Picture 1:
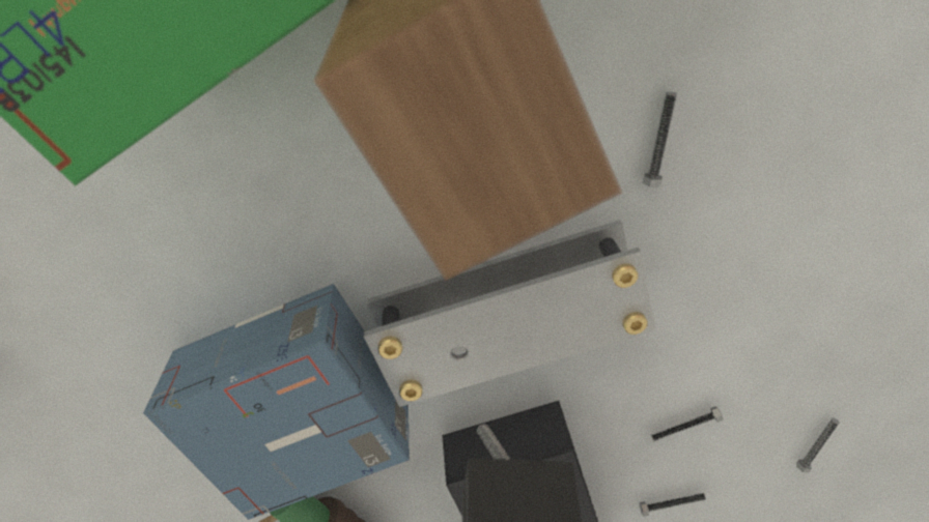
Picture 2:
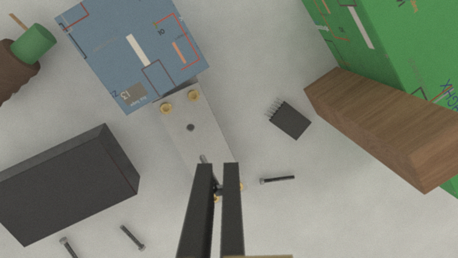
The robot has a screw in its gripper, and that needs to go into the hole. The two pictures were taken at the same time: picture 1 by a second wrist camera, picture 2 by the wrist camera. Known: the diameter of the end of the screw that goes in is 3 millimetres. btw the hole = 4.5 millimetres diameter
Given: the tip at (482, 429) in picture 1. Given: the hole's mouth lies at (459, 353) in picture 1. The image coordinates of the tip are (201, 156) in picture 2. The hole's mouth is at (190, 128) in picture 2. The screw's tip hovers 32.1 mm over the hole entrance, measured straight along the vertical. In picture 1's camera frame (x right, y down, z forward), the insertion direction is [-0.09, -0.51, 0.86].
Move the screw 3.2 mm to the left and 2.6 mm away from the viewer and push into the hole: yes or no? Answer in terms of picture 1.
No. Tilt the screw's back end 15° to the left and 10° away from the viewer, pivoting on its tip. Then make that move, and guide it straight in.
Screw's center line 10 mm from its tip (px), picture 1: (498, 453)
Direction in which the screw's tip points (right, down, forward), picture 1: [-0.33, -0.31, 0.89]
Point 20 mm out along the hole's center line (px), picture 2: (193, 142)
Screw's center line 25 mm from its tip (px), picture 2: (220, 192)
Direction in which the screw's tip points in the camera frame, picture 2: [-0.38, -0.54, 0.75]
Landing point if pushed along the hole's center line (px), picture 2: (196, 131)
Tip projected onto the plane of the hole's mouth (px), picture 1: (469, 344)

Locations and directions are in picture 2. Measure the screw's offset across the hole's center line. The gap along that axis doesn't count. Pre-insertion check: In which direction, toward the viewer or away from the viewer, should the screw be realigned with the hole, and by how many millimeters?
Toward the viewer, 3.0 mm

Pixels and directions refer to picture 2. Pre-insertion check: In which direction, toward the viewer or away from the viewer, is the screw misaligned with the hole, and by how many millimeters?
Away from the viewer, 3.0 mm
